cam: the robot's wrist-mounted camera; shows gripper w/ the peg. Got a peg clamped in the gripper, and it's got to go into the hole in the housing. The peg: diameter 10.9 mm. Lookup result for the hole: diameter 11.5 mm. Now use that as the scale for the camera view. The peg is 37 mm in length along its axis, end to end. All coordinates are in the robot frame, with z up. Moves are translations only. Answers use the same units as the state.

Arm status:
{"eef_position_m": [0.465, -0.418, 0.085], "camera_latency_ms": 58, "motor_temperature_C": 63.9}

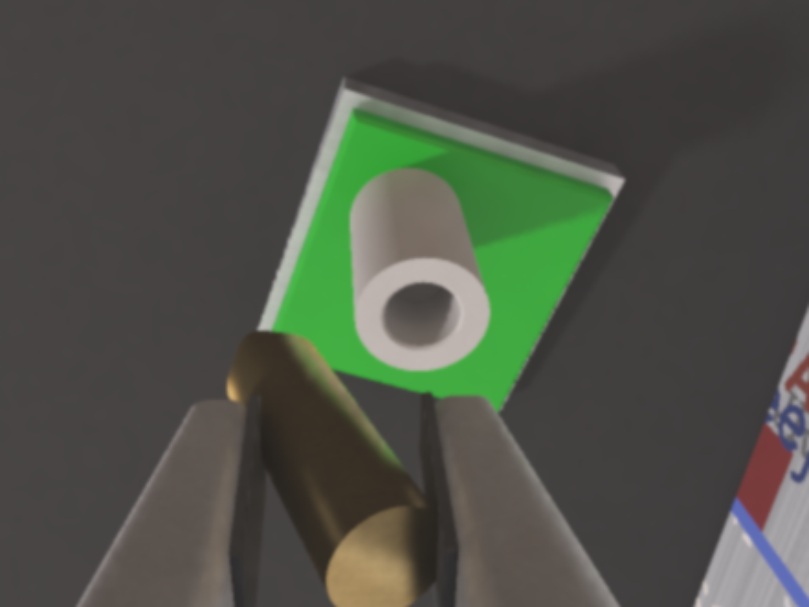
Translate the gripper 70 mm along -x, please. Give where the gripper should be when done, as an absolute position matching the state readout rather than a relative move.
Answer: [0.395, -0.418, 0.085]
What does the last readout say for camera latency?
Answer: 58 ms
